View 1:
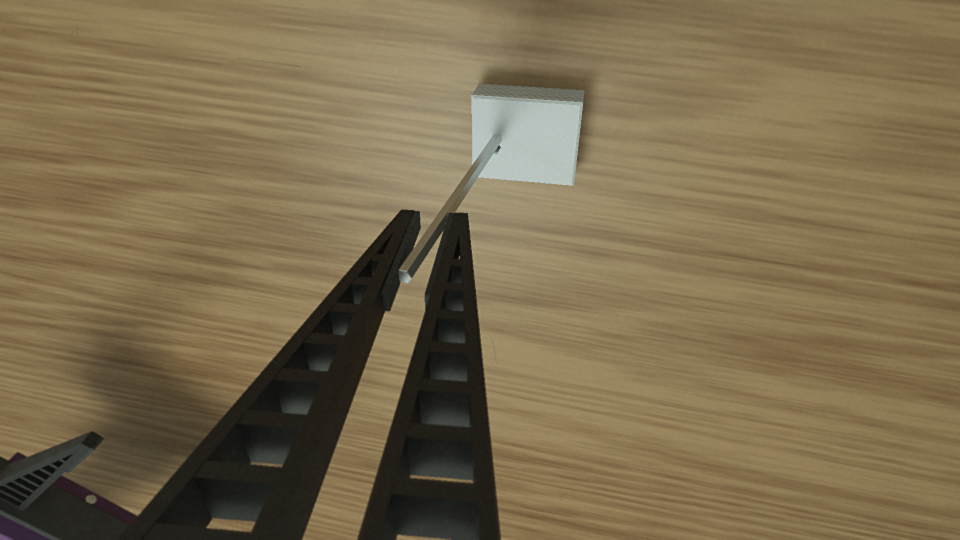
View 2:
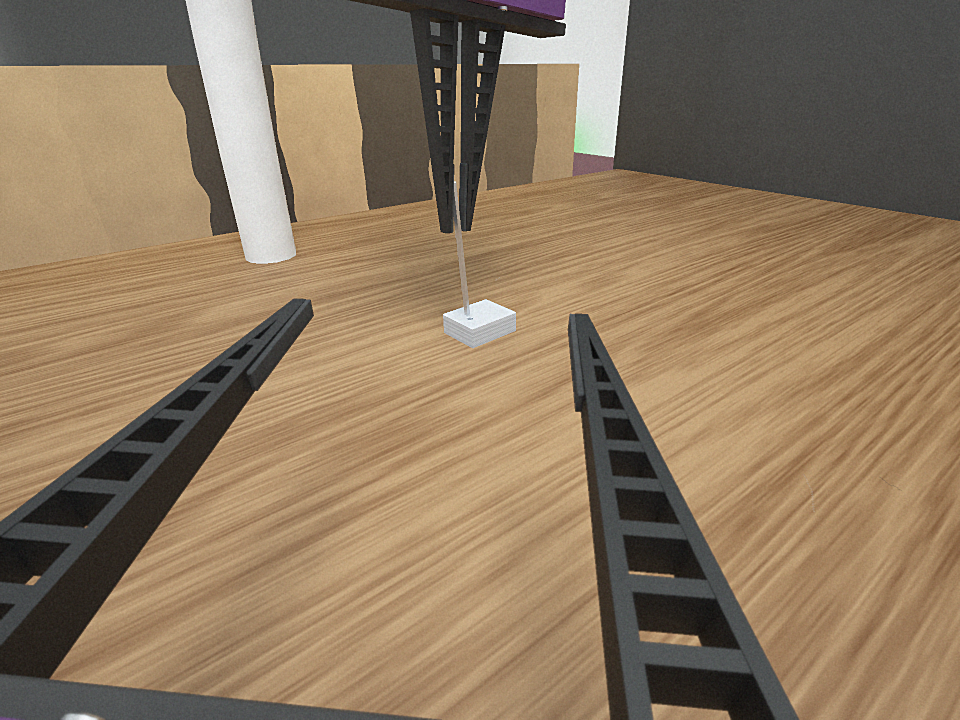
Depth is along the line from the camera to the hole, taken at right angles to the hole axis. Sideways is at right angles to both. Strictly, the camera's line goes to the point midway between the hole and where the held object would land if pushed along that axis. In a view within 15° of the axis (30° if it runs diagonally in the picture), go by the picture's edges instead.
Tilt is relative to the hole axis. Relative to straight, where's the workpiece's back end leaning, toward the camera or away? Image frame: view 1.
It's leaning away from the camera.

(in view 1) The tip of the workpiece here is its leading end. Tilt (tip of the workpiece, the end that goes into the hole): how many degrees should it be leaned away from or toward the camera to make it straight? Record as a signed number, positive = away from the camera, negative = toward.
3°

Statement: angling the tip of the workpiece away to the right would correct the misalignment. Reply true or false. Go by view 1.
false

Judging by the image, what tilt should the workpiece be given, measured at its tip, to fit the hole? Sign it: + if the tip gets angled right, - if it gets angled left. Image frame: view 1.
-5°

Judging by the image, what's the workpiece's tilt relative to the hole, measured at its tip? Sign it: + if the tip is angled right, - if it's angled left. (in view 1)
5°

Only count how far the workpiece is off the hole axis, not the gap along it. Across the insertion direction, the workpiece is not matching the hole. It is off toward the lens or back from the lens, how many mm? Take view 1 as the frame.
Toward the lens, 3.9 mm.

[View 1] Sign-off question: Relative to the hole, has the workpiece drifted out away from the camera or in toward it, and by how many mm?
In toward the camera, 3.9 mm
